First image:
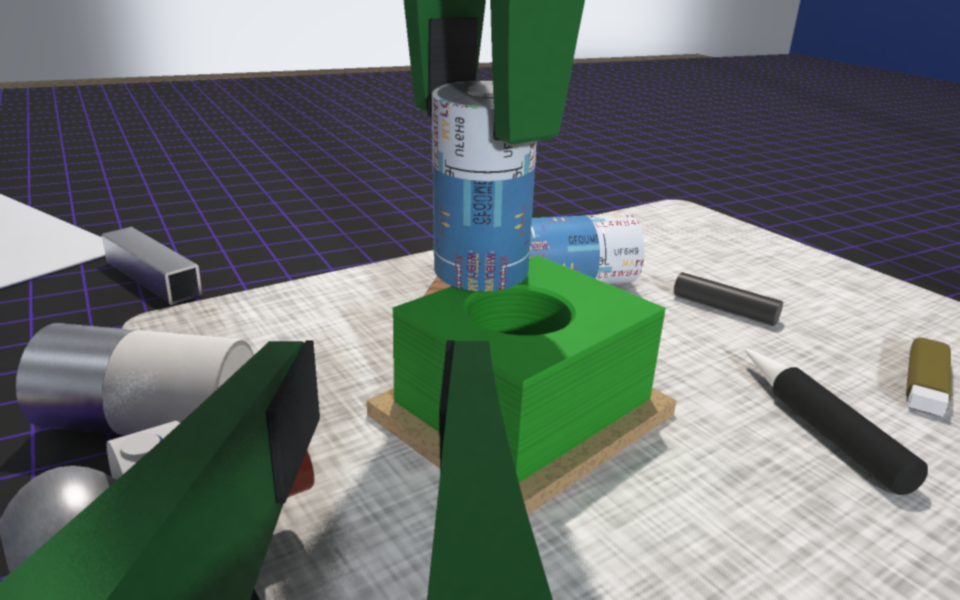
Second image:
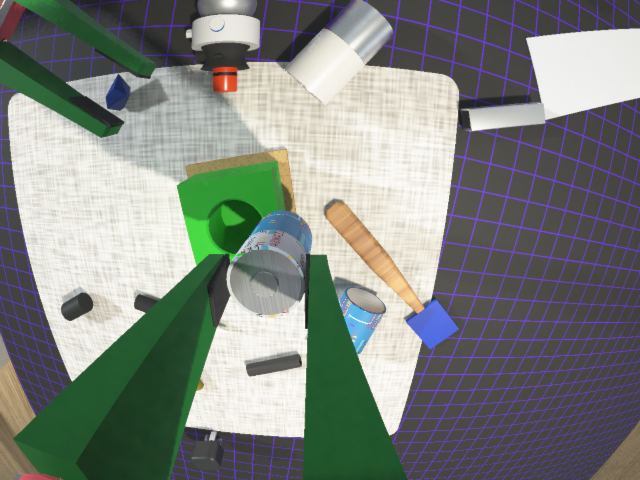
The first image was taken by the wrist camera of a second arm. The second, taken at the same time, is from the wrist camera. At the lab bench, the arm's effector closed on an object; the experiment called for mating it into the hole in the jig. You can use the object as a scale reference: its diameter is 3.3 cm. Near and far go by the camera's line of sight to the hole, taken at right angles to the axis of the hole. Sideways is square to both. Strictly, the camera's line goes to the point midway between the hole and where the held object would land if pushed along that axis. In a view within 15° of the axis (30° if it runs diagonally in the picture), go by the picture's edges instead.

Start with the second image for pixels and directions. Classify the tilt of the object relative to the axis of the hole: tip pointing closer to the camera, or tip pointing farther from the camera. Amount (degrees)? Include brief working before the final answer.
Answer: If it were straight, the object would be seen about 21° from end-on
It's seen about 19° from end-on
Its back end leans 21 - 19 = 2° closer to the camera, so its tip points farther from the camera
Final answer: farther, 2 degrees
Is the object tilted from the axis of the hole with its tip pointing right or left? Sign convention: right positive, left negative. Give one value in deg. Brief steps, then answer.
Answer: Tip at (283, 238)
50 mm back along its center line: (269, 273)
If it were straight, that would be at (274, 278)
The difference has a component of 7.0 px left
At about 2.28 px/mm, that's 7.0 / 2.28 = 3.1 mm
Its back end leans asin(3.1 / 50) = 4° that way, so its tip points right
Final answer: 4
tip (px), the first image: (481, 269)
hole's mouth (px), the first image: (519, 308)
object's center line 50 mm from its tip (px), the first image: (484, 128)
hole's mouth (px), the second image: (235, 228)
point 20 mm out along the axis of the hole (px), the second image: (227, 241)
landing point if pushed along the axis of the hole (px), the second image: (283, 237)
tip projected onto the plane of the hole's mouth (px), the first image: (481, 274)
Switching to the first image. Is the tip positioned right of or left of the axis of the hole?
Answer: left
